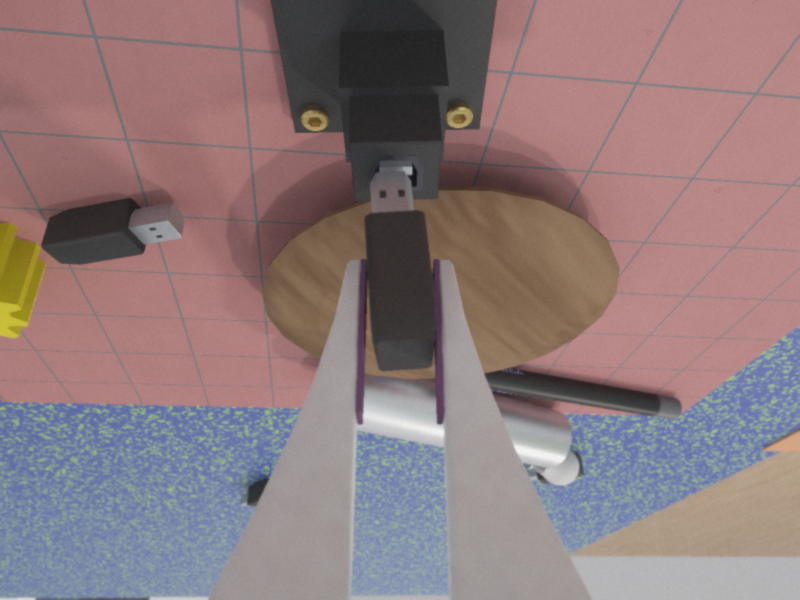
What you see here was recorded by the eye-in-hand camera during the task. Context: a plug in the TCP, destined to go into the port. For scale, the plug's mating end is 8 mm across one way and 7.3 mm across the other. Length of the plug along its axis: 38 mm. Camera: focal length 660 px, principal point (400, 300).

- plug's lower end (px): (390, 183)
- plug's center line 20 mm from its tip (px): (397, 267)
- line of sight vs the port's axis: 48°
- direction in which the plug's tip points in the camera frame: [-0.07, -0.85, 0.52]
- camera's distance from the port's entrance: 13.2 cm
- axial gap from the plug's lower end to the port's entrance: 1 mm
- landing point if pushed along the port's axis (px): (390, 178)

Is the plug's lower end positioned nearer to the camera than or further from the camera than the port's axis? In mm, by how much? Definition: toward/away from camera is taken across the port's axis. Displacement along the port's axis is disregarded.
further, 1 mm

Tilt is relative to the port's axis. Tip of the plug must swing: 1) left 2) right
2

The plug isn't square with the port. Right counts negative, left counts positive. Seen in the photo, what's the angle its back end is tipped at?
-3°
